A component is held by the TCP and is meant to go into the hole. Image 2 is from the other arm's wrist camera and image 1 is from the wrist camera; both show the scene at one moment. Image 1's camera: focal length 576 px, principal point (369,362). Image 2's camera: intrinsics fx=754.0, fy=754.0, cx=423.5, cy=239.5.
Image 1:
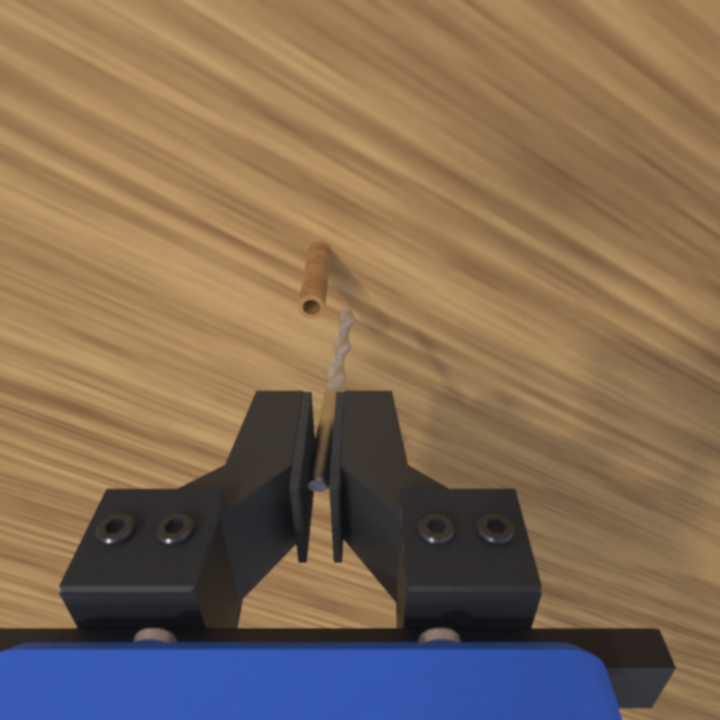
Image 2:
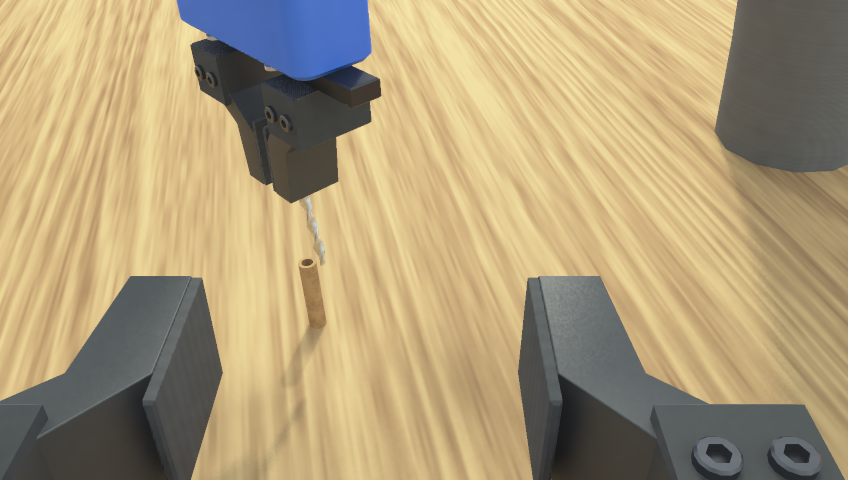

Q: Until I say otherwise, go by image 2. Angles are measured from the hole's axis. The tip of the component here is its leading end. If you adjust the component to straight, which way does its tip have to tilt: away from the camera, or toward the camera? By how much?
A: Away from the camera, 2 degrees

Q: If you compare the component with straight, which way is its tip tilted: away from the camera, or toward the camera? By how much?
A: Toward the camera, 2 degrees

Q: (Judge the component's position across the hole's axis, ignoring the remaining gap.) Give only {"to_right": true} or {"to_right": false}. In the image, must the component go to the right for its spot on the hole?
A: {"to_right": false}

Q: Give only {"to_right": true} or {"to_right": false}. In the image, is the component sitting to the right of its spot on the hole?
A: {"to_right": true}

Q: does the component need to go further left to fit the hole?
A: yes

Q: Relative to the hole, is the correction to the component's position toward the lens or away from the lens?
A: Away from the lens

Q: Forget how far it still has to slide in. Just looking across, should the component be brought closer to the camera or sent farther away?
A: farther away

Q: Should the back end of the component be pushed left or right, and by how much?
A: Right, 6°

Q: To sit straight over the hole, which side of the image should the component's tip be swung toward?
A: Left
